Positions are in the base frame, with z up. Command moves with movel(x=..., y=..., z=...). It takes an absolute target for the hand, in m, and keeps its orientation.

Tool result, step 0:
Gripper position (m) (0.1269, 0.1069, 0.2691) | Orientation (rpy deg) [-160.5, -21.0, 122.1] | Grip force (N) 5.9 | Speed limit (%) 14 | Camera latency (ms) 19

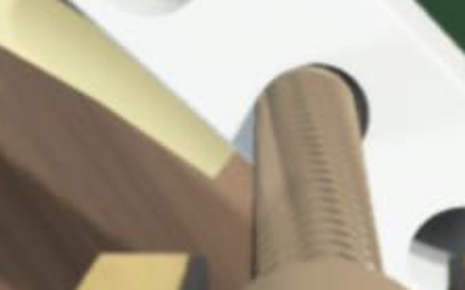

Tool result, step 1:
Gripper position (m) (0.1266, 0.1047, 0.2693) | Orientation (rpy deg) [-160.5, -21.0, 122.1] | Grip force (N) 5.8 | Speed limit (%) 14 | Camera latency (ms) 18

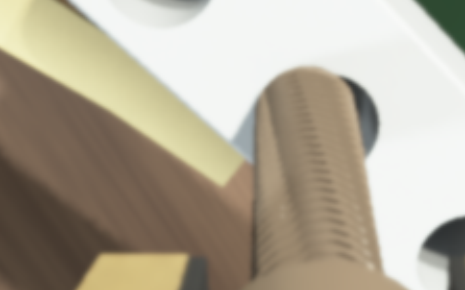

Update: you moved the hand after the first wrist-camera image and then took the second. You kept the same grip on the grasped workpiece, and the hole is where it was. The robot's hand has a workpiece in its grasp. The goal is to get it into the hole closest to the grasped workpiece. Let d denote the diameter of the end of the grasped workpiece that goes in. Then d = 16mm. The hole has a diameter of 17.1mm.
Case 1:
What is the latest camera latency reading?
18 ms
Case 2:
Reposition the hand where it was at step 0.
movel(x=0.1269, y=0.1069, z=0.2691)
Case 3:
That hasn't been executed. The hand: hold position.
movel(x=0.1266, y=0.1047, z=0.2693)
